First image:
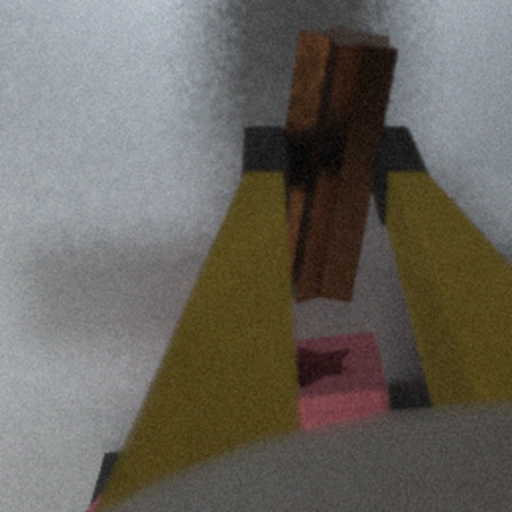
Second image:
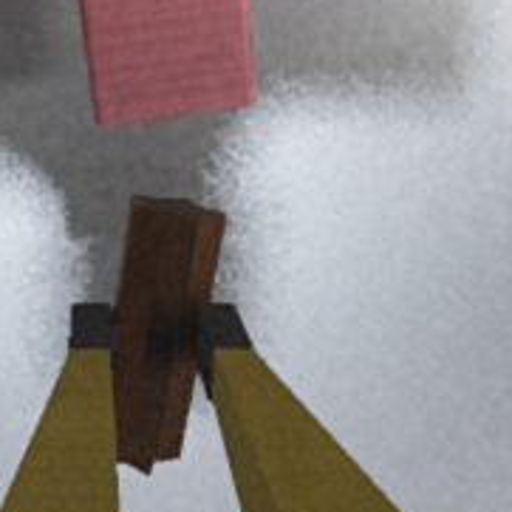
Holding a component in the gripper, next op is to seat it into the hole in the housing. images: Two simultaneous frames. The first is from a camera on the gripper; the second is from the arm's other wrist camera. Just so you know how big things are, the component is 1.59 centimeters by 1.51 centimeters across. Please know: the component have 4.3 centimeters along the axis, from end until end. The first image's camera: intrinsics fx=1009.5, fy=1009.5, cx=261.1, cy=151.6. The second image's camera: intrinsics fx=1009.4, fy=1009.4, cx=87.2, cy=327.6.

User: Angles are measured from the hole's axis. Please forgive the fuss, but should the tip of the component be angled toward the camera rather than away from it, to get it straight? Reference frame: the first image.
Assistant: Yes

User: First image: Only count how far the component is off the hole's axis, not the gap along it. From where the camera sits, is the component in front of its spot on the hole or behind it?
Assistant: in front

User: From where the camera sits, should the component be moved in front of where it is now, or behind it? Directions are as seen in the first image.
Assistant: behind

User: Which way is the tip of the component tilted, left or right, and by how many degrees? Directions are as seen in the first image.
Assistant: Left, 16 degrees

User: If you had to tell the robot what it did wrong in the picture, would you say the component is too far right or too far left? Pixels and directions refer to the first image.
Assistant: I'd say it's too far right.

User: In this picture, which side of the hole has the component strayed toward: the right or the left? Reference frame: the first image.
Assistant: It has strayed toward the right.
